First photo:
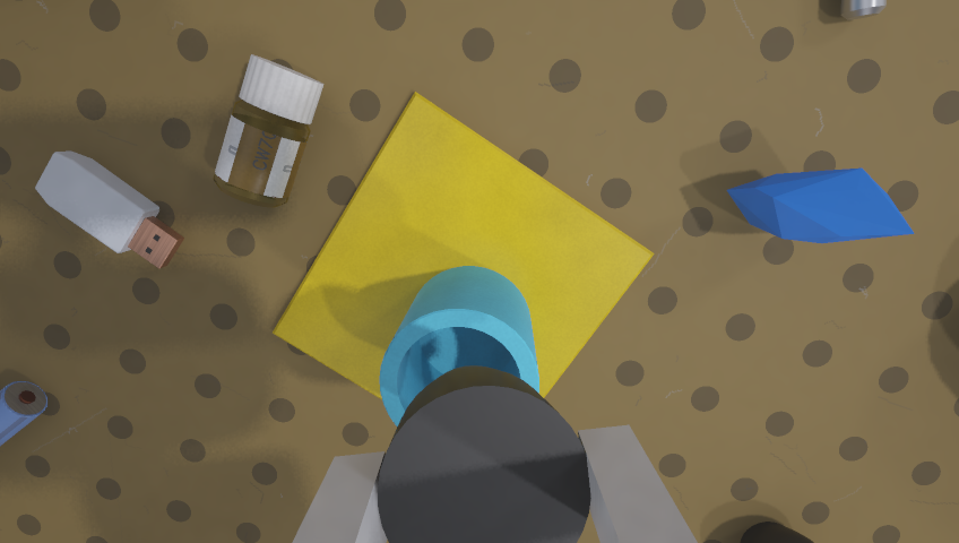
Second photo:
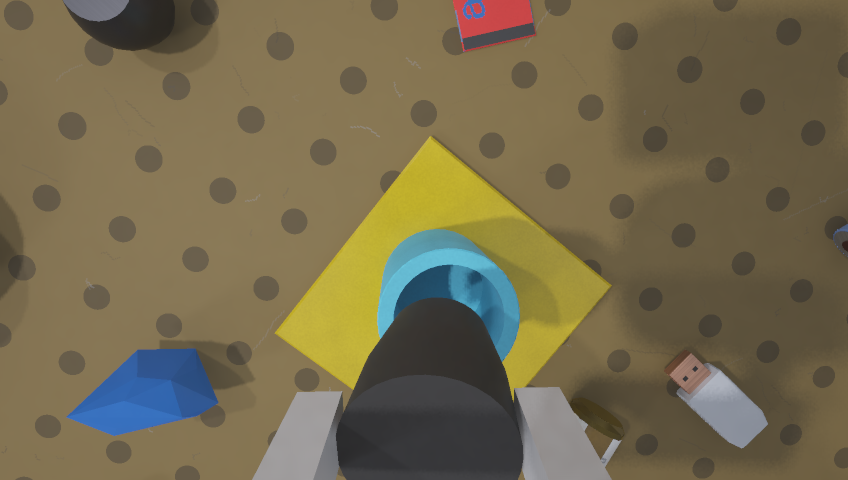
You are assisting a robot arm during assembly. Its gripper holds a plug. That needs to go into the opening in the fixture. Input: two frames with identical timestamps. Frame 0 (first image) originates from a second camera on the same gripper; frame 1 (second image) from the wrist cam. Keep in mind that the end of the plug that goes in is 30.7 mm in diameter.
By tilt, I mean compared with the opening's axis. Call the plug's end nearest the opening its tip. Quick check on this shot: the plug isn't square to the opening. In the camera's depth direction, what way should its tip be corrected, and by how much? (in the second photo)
Away from the camera, 9°
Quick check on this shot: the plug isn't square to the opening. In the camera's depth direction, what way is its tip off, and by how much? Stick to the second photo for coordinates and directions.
Toward the camera, 9°
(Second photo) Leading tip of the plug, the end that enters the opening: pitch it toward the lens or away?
Away
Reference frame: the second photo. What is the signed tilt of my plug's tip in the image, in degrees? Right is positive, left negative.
11°
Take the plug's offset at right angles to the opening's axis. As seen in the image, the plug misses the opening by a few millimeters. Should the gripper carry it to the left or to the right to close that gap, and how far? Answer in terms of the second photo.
To the right, 4 mm
